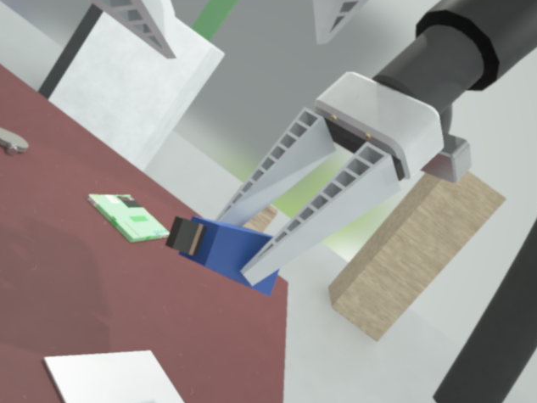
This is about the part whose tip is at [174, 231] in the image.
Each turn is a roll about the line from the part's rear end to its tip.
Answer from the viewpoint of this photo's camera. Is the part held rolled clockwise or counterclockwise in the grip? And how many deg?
Counterclockwise, 19 degrees
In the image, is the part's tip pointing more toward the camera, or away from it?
Toward
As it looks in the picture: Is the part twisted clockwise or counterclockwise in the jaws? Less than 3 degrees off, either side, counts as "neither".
Counterclockwise
